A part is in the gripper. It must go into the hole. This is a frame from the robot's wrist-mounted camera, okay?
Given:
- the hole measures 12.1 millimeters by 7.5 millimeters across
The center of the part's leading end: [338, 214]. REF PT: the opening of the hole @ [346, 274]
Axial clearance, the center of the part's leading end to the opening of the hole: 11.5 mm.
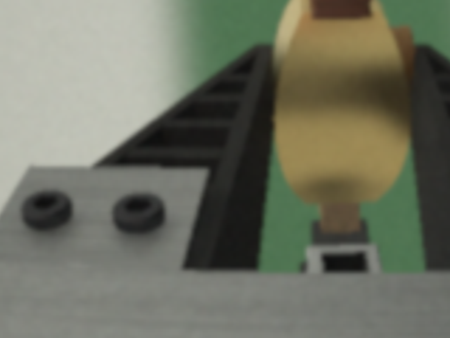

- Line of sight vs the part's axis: 56°
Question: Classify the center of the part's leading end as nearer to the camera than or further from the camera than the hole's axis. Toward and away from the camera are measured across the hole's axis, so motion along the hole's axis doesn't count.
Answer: Further
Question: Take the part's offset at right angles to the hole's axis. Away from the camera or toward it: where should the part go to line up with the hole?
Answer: Toward it
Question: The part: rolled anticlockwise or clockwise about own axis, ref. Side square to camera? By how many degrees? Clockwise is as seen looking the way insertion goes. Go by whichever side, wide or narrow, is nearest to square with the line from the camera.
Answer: Anticlockwise, 4°
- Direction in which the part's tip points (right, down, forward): [0.00, 0.91, 0.42]
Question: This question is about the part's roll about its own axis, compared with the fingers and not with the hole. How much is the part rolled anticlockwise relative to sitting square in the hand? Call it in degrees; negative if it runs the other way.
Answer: 5
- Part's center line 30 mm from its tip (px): [337, 41]
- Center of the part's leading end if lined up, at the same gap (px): [347, 218]
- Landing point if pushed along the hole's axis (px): [338, 270]
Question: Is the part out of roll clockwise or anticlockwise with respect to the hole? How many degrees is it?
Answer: 0°
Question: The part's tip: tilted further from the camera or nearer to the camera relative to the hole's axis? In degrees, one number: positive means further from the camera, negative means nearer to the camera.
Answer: 0
